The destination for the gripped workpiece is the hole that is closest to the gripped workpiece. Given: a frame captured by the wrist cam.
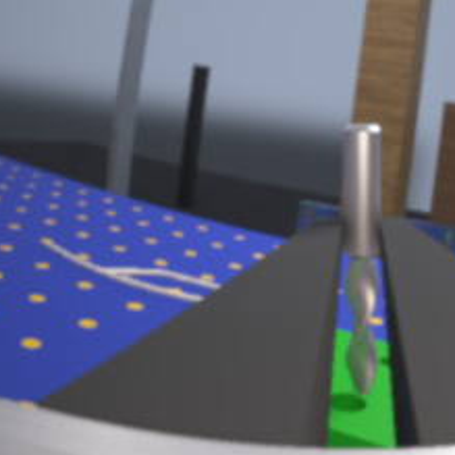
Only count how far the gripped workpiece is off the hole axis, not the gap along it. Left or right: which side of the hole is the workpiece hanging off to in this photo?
right
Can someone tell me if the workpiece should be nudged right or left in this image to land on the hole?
It should be nudged left.
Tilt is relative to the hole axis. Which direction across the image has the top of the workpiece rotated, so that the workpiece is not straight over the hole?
Left
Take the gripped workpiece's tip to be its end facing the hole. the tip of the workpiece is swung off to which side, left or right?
right
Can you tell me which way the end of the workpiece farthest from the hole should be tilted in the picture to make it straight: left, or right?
Right
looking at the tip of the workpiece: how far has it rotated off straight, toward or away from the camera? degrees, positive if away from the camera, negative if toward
+5°
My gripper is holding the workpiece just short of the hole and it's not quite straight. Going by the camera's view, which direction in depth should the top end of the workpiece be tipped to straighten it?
Away from the camera
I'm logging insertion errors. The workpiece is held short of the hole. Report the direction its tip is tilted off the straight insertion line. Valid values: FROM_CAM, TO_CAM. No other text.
FROM_CAM
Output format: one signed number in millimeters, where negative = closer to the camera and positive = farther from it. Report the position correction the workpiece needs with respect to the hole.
-5.2
